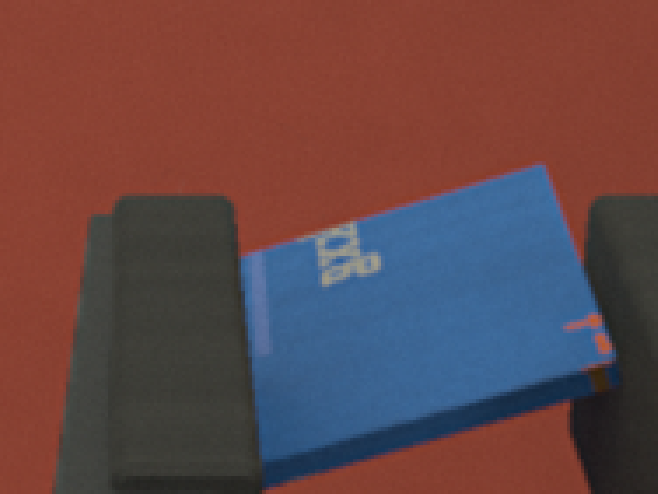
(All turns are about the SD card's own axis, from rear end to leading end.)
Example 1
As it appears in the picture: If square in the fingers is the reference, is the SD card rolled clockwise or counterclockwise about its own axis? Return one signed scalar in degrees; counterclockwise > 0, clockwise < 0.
19

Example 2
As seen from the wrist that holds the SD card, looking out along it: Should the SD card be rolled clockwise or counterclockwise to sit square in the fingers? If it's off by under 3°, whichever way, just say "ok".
Clockwise

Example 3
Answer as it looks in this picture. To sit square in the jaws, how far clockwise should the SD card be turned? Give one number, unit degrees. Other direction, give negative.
19
